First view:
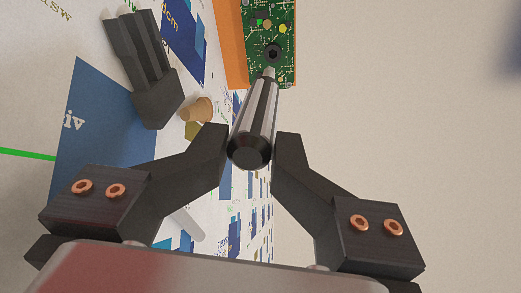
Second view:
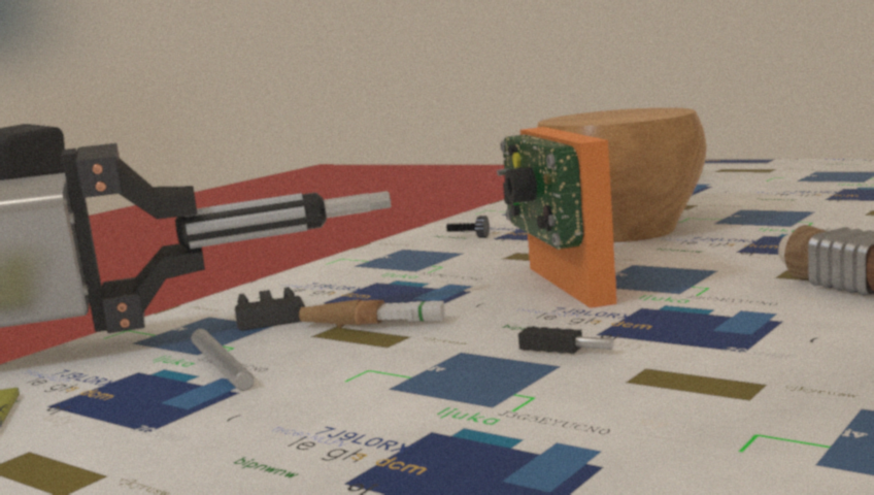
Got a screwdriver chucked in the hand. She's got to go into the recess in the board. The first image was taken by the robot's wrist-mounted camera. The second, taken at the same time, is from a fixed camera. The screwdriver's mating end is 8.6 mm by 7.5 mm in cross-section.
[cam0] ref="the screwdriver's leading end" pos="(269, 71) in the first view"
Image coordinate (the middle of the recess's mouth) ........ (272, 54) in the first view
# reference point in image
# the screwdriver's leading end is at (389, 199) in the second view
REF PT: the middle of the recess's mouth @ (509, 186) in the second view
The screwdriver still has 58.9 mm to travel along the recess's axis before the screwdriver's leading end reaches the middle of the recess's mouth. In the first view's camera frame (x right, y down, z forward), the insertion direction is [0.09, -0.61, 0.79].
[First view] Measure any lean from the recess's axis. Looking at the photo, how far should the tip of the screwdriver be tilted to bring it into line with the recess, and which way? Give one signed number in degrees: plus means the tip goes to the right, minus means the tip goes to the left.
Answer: -2°
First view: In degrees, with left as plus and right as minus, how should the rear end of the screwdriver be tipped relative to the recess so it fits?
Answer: -2°
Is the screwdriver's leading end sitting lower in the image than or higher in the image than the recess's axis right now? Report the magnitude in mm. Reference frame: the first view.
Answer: Higher, 4 mm
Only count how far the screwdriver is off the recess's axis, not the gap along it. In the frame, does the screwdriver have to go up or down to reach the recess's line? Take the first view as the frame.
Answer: It has to go down in the frame.
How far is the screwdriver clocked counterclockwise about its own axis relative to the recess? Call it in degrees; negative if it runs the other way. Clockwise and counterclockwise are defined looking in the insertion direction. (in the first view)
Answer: 2
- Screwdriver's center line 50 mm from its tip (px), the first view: (262, 101)
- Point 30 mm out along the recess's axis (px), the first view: (271, 64)
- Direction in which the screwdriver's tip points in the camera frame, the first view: [0.12, -0.59, 0.80]
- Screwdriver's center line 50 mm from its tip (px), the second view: (285, 214)
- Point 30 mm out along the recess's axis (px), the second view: (449, 194)
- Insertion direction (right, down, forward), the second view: [0.97, -0.13, 0.19]
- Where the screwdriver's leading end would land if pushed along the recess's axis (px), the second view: (507, 184)
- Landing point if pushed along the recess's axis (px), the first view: (273, 49)
